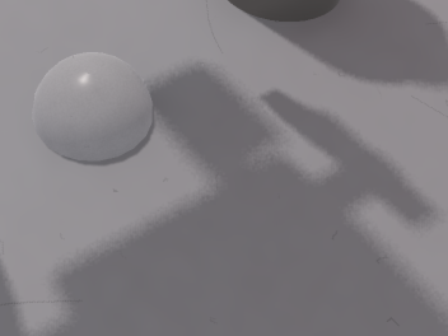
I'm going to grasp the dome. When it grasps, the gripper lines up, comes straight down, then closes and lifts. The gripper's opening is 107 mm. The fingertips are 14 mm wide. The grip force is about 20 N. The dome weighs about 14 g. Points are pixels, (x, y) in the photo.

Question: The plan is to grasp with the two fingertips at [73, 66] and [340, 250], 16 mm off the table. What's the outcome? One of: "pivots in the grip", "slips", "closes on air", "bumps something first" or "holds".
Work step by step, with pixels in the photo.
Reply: Way in: a finger hits the dome at [71, 60].
Answer: bumps something first
